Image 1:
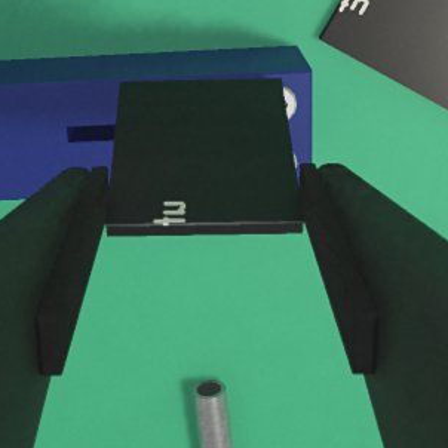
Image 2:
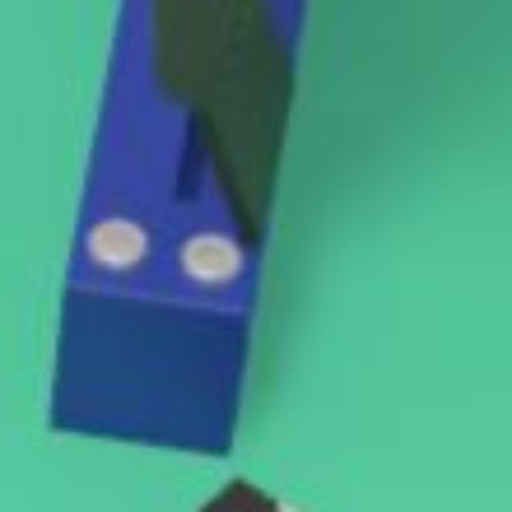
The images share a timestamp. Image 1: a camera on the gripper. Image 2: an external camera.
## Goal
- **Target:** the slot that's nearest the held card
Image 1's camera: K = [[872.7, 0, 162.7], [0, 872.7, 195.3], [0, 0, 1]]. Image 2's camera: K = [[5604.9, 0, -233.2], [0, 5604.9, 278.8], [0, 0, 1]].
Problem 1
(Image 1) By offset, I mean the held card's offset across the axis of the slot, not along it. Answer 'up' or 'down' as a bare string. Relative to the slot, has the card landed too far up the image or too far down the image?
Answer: up

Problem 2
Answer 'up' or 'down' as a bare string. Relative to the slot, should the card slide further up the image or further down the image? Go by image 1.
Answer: down

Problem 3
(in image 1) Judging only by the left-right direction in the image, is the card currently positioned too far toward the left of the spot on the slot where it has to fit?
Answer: No

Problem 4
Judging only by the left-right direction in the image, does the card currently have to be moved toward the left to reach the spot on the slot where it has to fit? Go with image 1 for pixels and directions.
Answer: Yes

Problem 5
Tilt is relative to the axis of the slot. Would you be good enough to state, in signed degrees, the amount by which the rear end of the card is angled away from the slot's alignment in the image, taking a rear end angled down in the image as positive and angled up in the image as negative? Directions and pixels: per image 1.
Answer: +21°

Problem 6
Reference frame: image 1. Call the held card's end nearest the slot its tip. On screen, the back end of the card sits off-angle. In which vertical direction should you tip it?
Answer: Up

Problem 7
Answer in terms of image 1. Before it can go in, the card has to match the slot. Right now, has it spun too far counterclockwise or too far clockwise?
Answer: clockwise

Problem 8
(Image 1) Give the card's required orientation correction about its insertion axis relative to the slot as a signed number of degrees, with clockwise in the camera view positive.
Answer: -2°

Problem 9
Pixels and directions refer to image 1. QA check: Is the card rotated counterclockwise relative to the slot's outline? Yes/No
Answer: No
